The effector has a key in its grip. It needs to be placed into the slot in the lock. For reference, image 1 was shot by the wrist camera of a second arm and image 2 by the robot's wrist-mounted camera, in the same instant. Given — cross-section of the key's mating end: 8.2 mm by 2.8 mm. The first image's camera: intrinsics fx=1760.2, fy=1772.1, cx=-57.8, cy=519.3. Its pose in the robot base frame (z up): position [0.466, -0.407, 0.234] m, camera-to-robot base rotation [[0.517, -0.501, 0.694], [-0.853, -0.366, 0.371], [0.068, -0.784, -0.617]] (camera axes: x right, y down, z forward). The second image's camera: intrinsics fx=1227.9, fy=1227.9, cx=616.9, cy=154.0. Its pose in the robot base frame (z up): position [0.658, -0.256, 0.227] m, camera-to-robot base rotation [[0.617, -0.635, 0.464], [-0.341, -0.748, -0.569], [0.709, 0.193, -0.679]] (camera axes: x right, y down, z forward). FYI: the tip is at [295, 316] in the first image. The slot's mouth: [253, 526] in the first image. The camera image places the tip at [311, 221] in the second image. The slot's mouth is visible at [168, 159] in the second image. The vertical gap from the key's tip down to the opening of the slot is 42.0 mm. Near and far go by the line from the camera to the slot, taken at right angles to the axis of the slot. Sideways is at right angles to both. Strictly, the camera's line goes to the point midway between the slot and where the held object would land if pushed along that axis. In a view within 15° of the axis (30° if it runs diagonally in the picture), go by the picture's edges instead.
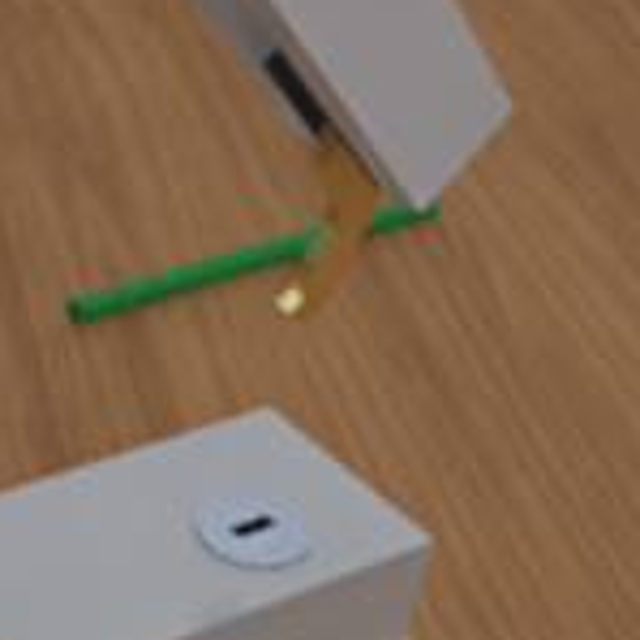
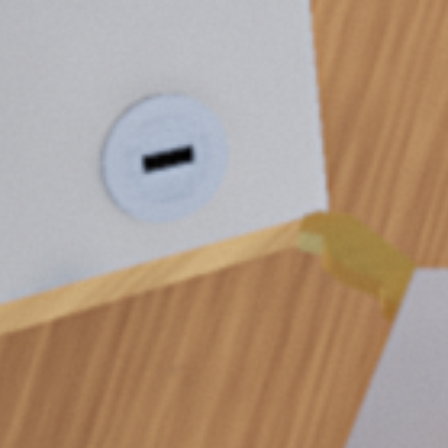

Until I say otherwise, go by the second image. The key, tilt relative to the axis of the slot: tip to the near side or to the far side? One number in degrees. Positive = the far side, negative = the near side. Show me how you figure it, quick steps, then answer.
If it were straight, the key would be seen about 35° from end-on
It's seen about 45° from end-on
Its tail end leans 45 - 35 = 10° to the far side, so its tip points to the near side
So: -10

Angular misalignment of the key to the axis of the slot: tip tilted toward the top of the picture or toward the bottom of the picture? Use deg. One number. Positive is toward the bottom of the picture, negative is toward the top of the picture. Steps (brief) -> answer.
Tip at [311, 221]
10 mm back along its center line: [356, 257]
If it were straight, that would be at [354, 239]
The difference has a component of 15.5 px toward the bottom of the picture
At about 8.1 px/mm, that's 15.5 / 8.1 = 1.9 mm
Its tail end leans asin(1.9 / 10) = 11° that way, so its tip points toward the top of the picture
So: -11

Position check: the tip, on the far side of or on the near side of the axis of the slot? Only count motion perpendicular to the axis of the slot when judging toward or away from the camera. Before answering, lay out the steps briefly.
The second image: tip at [311, 221], slot at [168, 159]
The first image: tip at [295, 316], slot at [253, 526]
Let g be the gap along the axis, d the offset away from the second image's camera, and s the offset downward in the second image
s ≈ 0.2 mm
In the second image it looks 19.2 mm out along the axis: 0.48 g + 0.88 d = 19.2
In the first image it looks 33.4 mm out along the axis: 0.8 g + 0.13 d - 0.59 s = 33.4
Solving: g = 42.1 mm, d = -1.1 mm
So: near side
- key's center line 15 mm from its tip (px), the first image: [331, 244]
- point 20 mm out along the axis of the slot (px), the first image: [274, 431]
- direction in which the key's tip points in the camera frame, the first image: [-0.21, 0.63, 0.75]
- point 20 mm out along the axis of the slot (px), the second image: [233, 186]
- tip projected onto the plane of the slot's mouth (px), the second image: [163, 158]
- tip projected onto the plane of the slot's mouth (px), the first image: [248, 527]
